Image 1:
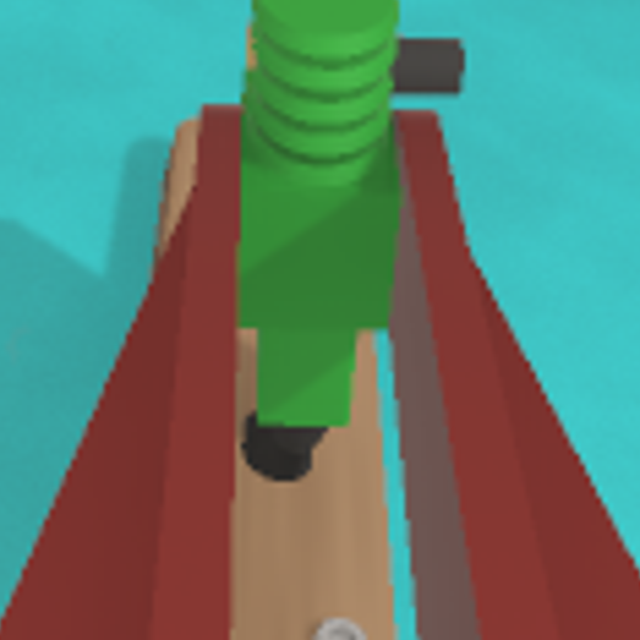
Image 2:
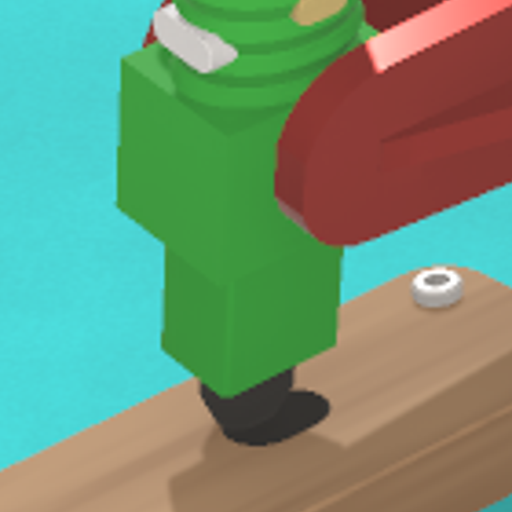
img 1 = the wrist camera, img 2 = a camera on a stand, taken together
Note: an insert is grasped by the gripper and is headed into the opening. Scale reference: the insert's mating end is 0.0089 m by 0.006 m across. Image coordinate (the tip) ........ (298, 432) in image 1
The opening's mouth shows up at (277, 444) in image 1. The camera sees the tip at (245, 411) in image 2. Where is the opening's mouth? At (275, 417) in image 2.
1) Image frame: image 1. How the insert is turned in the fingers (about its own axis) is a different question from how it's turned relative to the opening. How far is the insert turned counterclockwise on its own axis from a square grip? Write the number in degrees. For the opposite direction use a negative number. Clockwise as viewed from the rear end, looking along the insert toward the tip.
0
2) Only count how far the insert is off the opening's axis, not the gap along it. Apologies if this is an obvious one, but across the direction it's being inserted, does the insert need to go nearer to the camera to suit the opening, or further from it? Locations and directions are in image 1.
nearer
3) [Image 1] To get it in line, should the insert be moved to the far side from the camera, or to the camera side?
To the camera side, 2 mm.
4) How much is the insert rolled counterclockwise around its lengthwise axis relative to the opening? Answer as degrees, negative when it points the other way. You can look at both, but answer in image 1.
1
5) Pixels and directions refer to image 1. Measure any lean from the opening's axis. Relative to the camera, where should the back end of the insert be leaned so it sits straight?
Away from the camera
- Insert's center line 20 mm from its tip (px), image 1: (308, 278)
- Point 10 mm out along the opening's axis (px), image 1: (302, 371)
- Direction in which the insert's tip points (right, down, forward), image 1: [-0.04, 0.84, 0.54]
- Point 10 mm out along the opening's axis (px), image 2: (264, 316)
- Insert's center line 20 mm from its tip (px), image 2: (256, 225)
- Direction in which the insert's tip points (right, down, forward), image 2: [-0.06, 0.71, 0.70]
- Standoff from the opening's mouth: 1 mm
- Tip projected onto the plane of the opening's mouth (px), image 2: (245, 416)
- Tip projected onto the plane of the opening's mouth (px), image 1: (296, 436)
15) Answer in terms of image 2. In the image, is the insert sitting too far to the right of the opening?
No
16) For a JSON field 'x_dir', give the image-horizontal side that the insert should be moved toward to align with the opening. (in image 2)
right
